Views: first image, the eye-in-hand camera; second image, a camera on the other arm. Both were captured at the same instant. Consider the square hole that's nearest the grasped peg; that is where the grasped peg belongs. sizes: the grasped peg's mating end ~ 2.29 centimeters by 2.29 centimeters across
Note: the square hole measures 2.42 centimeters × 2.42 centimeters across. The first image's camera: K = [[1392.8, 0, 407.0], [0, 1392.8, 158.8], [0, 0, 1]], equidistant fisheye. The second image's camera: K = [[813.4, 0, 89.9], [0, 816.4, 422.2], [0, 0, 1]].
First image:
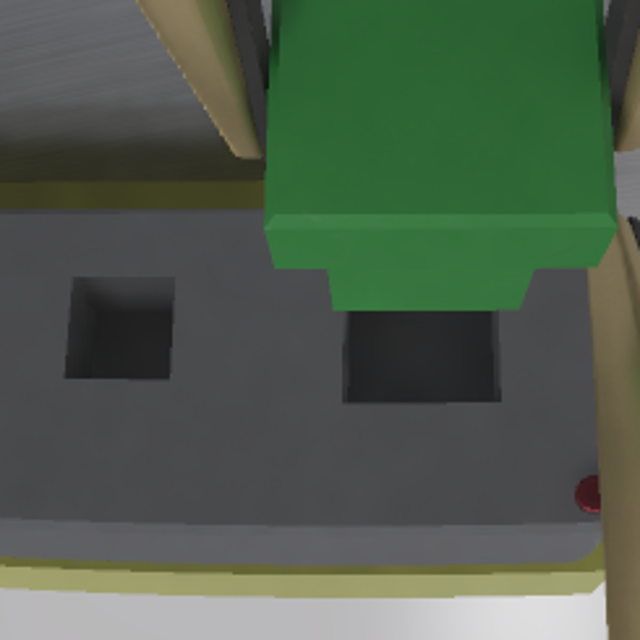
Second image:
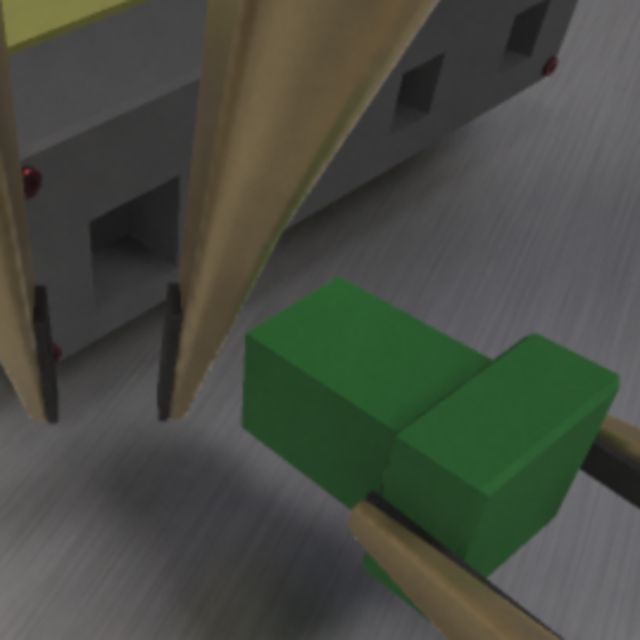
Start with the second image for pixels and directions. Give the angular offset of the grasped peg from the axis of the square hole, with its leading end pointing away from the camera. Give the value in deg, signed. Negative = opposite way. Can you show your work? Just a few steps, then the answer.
Leading end at (288, 353)
30 mm back along its center line: (426, 442)
If it were straight, that would be at (425, 449)
The difference has a component of 3.3 px closer to the camera
At about 1.65 px/mm, that's 3.3 / 1.65 = 2.0 mm
Its back end leans asin(2.0 / 30) = 4° that way, so its leading end points farther from the camera
Answer: +4
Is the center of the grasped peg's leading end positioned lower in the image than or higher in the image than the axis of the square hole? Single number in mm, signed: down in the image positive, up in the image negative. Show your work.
Leading end at (288, 353), square hole at (136, 246)
Gap along the axis ≈ 43.6 mm
Pushed straight in, it lands at (135, 246)
Its miss has a component of 1.0 px down in the image
Scale that way ≈ 4.8 px/mm
Offset = 1.0 / 4.8 = 0.2 mm
Answer: +0.2
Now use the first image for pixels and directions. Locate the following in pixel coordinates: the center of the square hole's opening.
(421, 327)
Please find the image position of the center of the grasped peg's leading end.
(425, 222)
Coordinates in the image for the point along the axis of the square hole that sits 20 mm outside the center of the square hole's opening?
(421, 284)
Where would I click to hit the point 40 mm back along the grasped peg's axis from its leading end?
(436, 94)
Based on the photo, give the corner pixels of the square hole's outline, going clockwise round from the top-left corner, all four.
(343, 255), (496, 254), (501, 402), (342, 403)
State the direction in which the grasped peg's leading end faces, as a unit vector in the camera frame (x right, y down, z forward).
[-0.02, 0.36, 0.93]
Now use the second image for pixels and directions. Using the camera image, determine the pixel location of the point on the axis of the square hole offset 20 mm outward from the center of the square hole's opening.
(201, 291)
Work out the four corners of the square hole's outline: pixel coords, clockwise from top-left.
(89, 221), (180, 174), (177, 268), (95, 314)
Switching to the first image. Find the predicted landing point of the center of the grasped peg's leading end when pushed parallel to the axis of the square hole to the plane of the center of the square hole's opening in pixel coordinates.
(423, 328)
